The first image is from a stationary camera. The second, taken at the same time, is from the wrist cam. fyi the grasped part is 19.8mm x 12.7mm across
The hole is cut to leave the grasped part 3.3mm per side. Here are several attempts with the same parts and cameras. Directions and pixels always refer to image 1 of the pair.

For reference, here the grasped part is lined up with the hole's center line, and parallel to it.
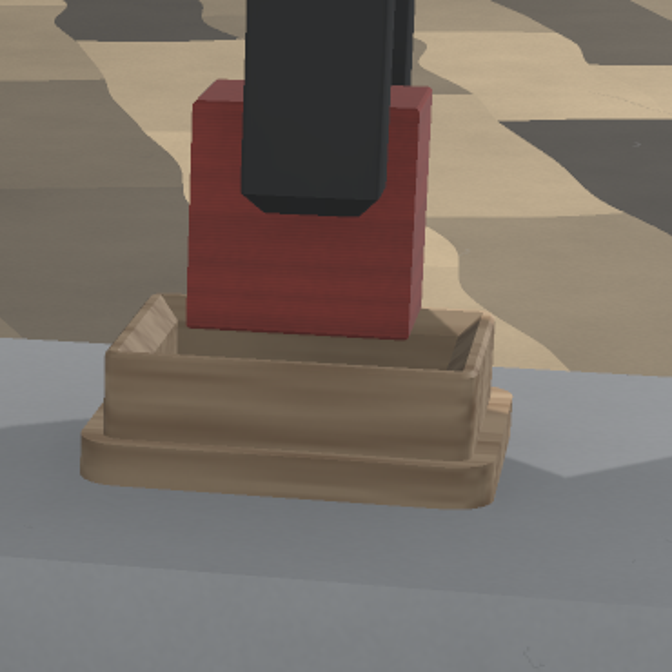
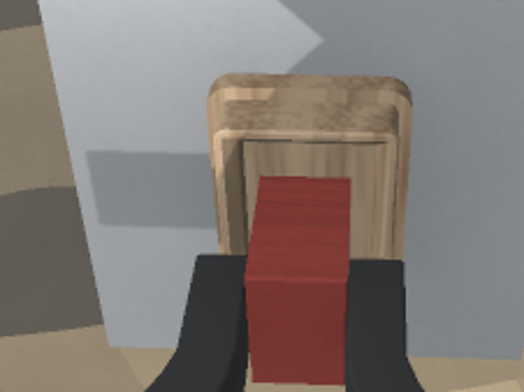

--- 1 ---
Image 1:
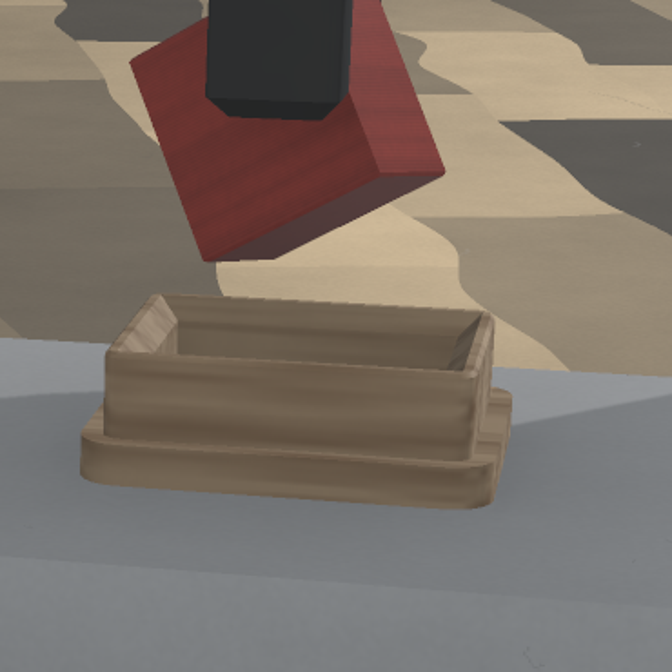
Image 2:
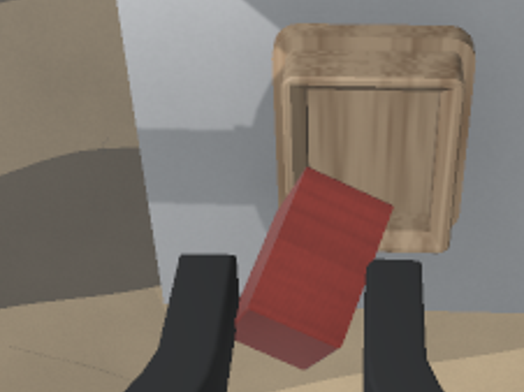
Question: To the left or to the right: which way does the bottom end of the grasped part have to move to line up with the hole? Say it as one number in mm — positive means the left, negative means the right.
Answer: 1.5

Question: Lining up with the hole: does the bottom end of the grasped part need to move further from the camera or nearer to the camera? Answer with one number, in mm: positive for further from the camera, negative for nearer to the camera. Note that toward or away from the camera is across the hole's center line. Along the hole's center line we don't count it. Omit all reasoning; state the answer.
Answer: -5.3

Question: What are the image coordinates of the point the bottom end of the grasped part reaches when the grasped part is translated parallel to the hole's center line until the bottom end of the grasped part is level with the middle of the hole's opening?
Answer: (321, 318)

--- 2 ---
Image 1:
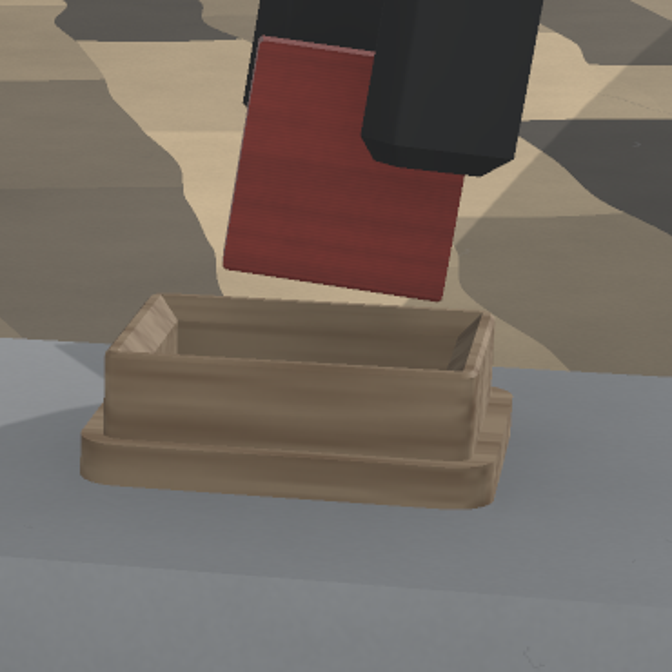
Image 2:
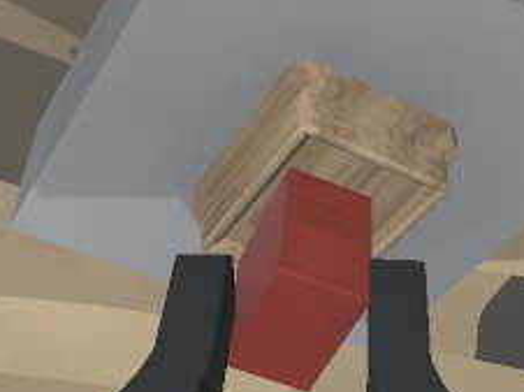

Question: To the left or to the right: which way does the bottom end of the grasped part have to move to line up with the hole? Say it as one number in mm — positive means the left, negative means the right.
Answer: 2.1

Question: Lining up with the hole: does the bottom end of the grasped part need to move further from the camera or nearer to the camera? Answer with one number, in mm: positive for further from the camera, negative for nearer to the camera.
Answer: -3.8

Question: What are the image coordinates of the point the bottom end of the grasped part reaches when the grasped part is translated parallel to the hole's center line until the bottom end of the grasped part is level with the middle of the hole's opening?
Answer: (327, 322)

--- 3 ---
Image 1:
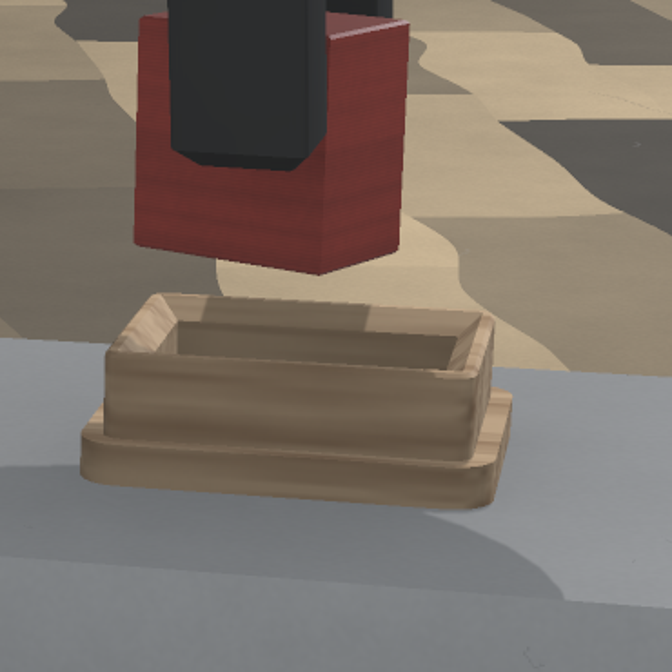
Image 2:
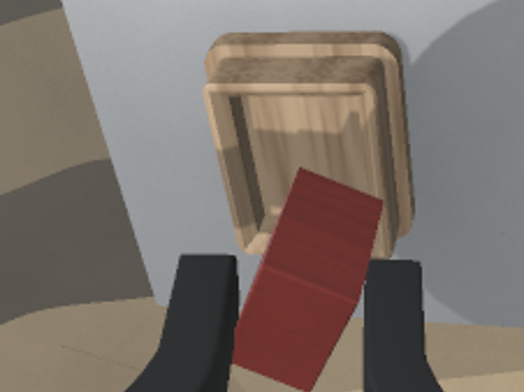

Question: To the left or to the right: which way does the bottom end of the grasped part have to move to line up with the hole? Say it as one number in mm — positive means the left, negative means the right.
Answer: -3.8

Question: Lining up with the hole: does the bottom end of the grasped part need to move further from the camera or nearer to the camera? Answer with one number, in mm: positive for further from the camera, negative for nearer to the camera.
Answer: 3.9

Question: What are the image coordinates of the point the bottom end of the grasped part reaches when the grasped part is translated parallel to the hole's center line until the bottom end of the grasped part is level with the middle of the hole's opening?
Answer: (261, 339)
